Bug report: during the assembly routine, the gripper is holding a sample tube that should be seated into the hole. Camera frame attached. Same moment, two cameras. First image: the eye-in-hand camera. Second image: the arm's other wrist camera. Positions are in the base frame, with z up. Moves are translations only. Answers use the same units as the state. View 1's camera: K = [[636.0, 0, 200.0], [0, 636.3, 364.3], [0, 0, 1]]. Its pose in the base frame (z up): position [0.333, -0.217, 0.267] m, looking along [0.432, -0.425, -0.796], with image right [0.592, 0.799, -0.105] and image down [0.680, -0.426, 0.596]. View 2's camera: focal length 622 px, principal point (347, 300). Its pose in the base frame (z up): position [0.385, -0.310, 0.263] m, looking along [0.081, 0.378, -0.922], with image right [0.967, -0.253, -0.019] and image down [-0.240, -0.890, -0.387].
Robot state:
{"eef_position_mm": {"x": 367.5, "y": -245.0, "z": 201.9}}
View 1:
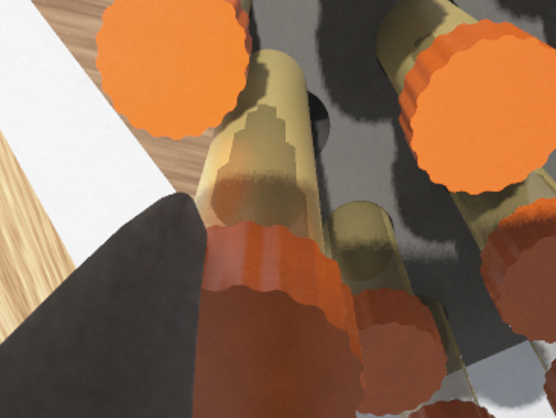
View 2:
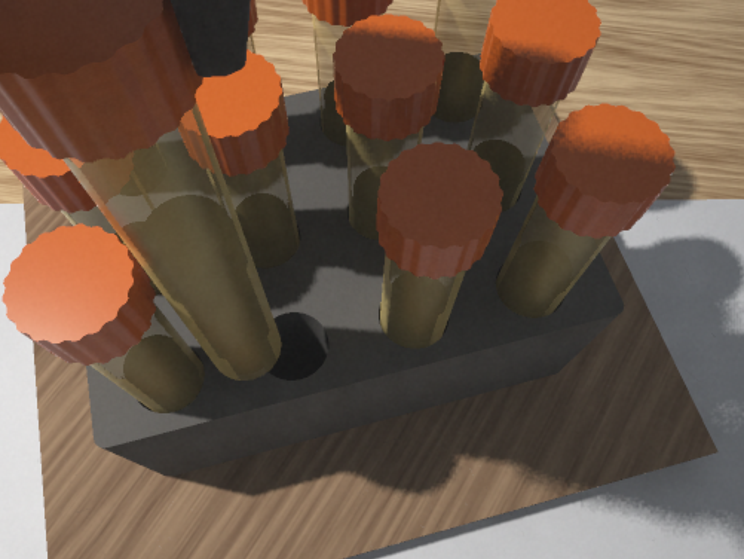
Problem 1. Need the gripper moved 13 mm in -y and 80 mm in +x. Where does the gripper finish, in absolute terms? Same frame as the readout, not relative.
{"x": 447.5, "y": -258.0, "z": 201.9}
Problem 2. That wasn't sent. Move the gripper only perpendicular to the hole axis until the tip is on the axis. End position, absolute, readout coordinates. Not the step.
{"x": 381.0, "y": -245.9, "z": 201.9}
